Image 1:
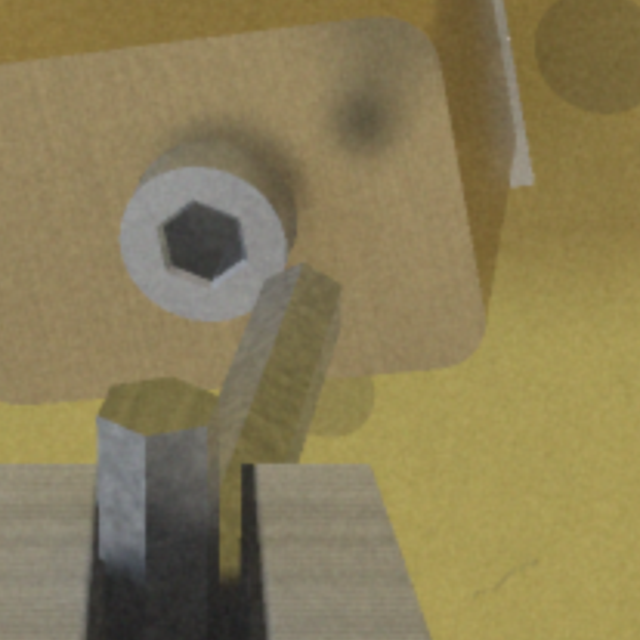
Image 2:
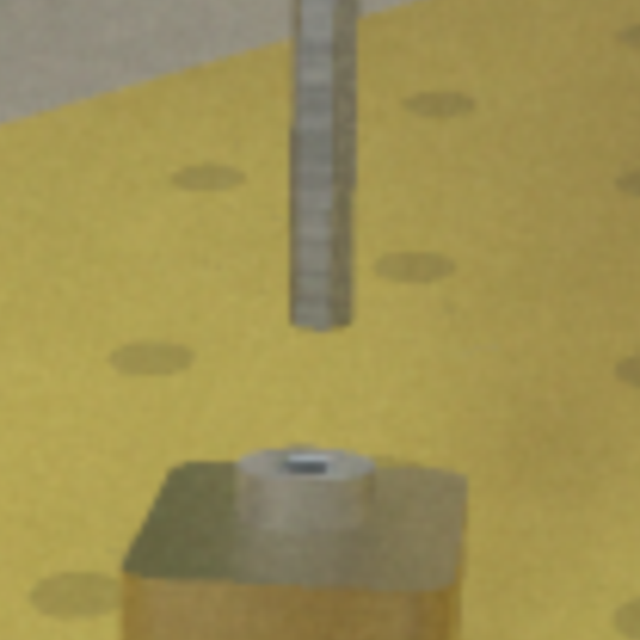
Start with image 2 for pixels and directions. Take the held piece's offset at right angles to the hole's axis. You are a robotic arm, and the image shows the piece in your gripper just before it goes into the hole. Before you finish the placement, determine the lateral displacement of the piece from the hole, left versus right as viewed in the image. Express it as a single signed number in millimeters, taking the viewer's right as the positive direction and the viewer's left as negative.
+0.8 mm

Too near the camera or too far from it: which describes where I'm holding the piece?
Too far from it.

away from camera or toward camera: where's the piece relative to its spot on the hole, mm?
away from camera, 8.8 mm
